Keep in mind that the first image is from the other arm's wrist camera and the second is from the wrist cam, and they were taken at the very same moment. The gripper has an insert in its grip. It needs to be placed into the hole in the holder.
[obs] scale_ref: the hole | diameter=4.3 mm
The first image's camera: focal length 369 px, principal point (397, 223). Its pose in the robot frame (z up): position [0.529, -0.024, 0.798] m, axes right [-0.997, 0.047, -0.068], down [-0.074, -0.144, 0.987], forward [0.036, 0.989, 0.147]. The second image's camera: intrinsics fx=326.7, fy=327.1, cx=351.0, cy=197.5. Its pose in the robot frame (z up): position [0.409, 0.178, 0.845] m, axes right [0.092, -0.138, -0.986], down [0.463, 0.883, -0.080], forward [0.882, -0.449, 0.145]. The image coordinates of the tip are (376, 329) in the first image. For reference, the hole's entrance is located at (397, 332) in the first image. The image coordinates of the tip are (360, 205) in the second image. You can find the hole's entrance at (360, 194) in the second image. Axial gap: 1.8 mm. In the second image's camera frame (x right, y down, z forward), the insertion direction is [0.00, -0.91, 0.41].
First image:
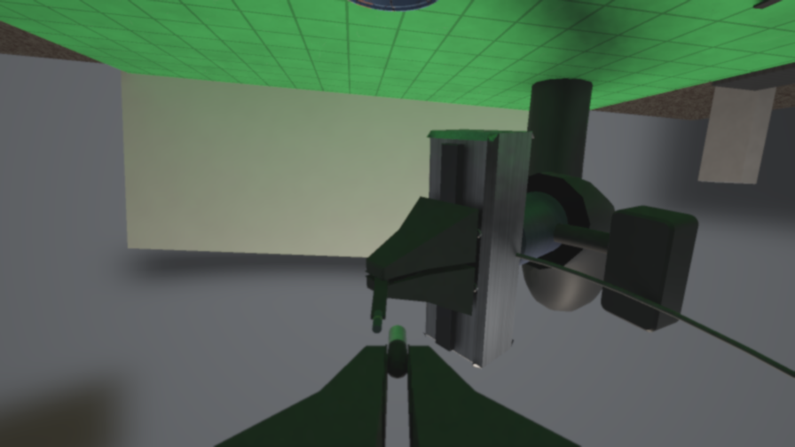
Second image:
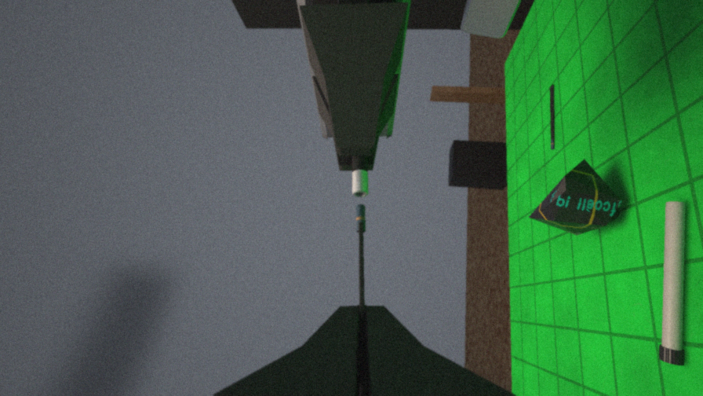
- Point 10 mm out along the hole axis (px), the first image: (397, 319)
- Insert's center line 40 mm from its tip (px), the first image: (381, 285)
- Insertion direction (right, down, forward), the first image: [0.00, 0.28, -0.96]
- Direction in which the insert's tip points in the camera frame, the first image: [0.00, 0.28, -0.96]
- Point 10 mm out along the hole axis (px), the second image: (360, 216)
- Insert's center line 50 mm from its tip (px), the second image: (362, 325)
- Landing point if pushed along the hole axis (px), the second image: (360, 202)
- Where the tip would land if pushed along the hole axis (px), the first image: (376, 332)
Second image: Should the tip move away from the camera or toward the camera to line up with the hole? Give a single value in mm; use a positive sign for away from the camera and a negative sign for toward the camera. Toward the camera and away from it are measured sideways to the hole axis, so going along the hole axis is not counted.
-8.2
